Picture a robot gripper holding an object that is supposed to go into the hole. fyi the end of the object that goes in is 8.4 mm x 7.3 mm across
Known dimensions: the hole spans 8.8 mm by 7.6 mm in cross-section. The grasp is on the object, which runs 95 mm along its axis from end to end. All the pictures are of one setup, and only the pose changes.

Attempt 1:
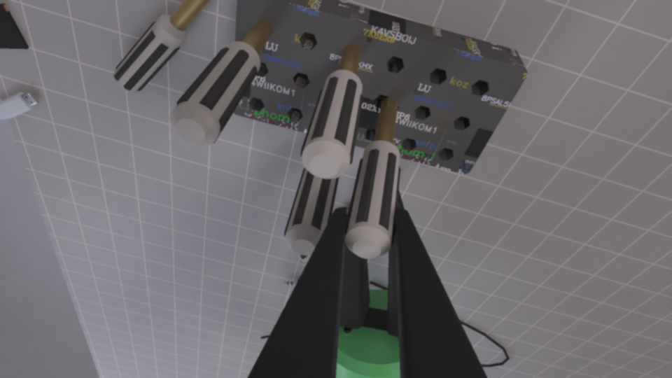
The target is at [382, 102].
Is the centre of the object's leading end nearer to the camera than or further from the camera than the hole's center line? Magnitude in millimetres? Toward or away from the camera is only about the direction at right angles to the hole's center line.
0.3 mm nearer
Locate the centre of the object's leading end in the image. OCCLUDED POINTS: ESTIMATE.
[389, 104]

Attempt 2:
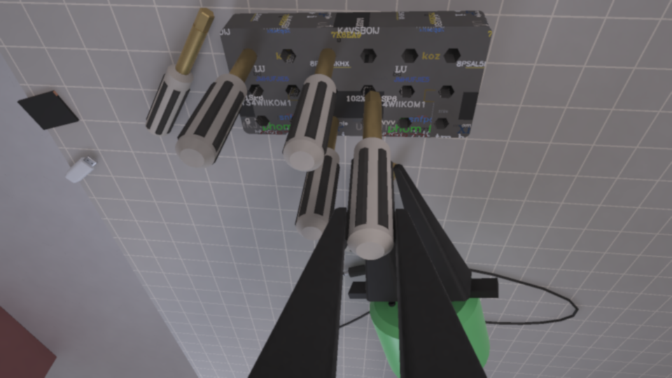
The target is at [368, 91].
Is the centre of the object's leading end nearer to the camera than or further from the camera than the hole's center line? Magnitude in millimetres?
9.0 mm nearer
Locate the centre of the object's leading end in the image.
[373, 97]

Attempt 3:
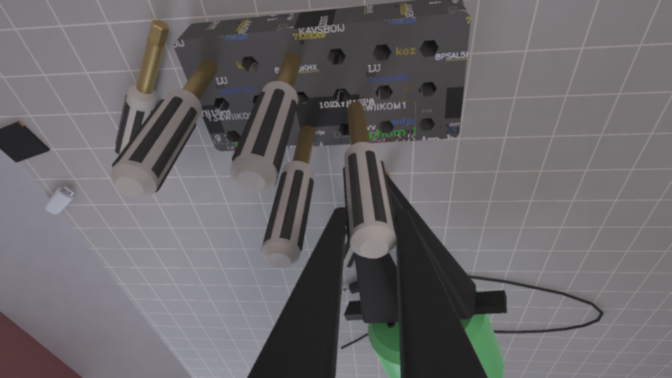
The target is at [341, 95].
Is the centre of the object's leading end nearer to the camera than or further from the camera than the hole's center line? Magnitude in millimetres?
5.3 mm further
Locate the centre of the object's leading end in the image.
[355, 107]

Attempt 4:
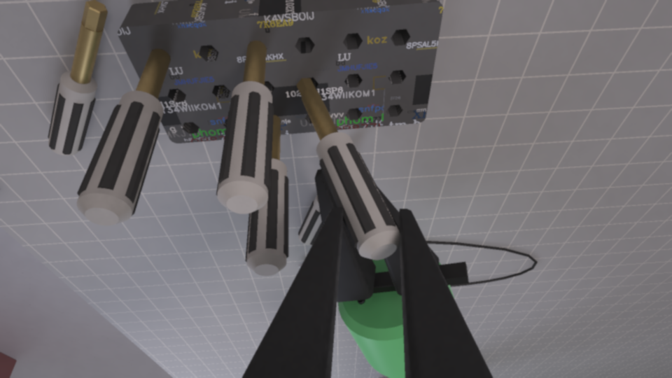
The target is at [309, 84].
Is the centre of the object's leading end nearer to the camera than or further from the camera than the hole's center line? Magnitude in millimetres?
1.3 mm nearer
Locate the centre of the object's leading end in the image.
[304, 84]

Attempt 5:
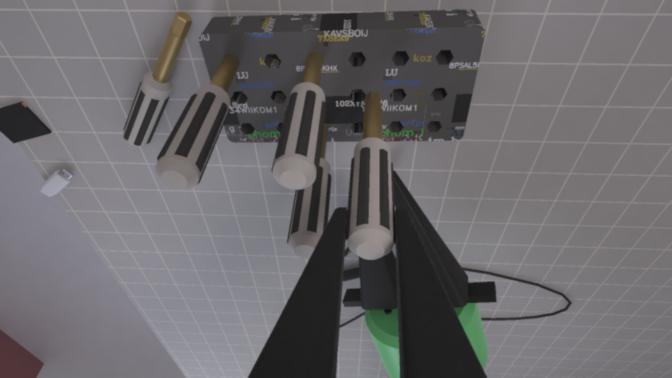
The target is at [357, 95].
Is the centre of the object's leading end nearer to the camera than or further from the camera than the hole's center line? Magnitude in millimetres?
5.6 mm nearer
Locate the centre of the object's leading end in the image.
[373, 97]

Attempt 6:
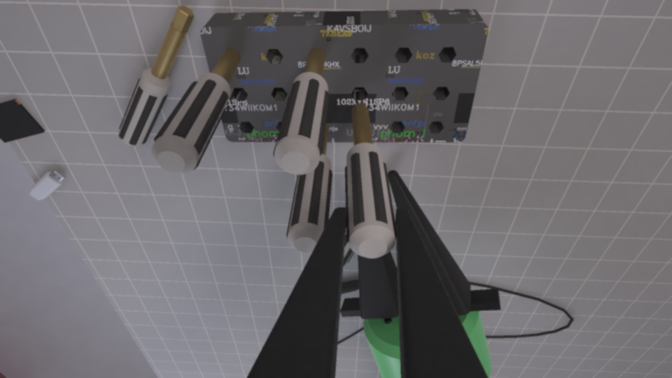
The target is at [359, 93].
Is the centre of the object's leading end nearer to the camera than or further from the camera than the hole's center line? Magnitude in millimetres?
3.2 mm further
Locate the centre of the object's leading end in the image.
[359, 109]

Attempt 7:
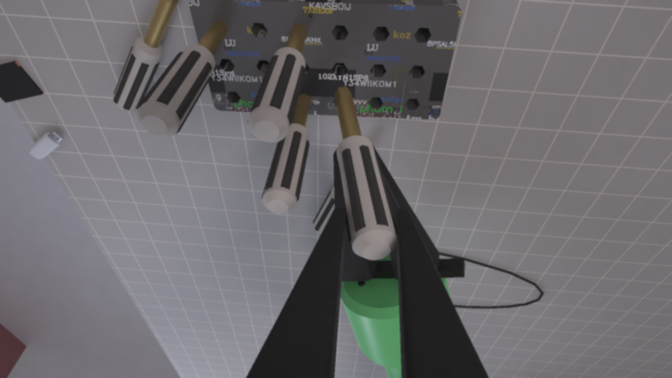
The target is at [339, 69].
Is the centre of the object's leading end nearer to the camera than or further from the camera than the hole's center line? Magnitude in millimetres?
3.6 mm nearer
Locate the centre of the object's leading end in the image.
[342, 93]

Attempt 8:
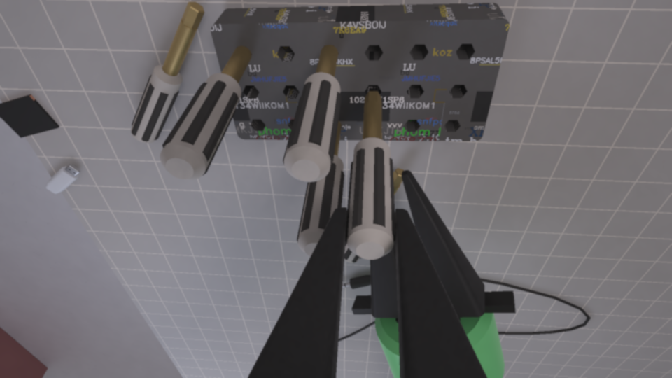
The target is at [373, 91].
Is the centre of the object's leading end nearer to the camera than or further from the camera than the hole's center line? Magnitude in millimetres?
0.0 mm
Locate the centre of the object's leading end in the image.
[373, 97]
